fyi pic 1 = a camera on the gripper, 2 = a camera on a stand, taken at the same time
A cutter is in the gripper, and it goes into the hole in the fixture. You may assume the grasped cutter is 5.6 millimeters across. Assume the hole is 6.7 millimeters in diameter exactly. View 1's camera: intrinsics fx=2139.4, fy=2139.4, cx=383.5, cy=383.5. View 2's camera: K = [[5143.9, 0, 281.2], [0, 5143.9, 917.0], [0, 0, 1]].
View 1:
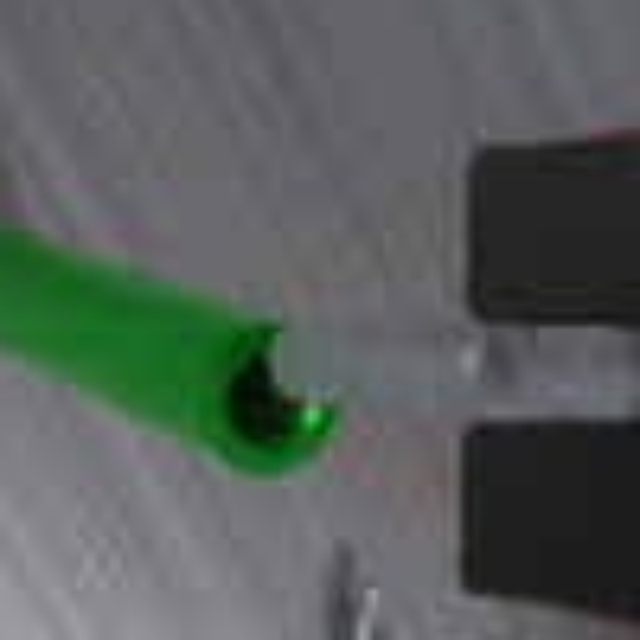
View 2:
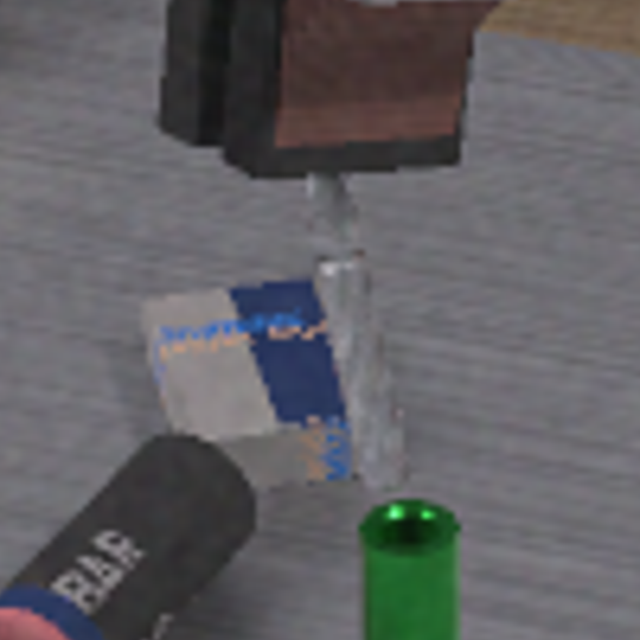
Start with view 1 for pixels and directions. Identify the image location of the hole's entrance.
(273, 399)
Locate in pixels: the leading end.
(303, 360)
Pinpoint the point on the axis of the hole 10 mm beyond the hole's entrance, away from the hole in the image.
(344, 429)
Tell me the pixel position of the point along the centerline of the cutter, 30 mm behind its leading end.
(524, 369)
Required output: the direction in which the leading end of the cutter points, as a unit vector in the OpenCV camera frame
[-0.44, -0.03, 0.90]
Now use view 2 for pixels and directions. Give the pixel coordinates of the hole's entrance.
(409, 527)
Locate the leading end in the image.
(387, 481)
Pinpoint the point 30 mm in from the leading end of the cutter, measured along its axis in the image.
(335, 243)
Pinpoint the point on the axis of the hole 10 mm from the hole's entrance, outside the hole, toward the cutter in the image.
(408, 453)
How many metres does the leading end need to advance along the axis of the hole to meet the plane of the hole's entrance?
0.0044 m
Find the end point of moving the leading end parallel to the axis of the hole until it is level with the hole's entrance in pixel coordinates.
(388, 514)
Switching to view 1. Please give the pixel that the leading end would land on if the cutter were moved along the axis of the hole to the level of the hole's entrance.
(273, 349)
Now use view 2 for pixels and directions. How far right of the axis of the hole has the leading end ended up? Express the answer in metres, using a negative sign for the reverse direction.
-0.0023
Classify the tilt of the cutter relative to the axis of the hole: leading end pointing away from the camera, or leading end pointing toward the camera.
Toward
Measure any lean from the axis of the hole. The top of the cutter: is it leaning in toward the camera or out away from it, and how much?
Out away from the camera, 5 degrees
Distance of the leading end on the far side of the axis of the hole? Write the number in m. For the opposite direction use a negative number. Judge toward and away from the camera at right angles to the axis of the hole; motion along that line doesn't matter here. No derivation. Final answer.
0.0027
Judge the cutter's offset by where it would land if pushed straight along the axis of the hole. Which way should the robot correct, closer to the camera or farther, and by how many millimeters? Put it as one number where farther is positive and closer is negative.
-2.7 mm
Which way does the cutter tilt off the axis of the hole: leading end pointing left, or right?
Right
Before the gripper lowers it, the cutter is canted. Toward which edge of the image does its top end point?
Left
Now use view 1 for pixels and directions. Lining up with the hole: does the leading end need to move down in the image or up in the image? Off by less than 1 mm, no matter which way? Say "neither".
Down
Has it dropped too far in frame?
No
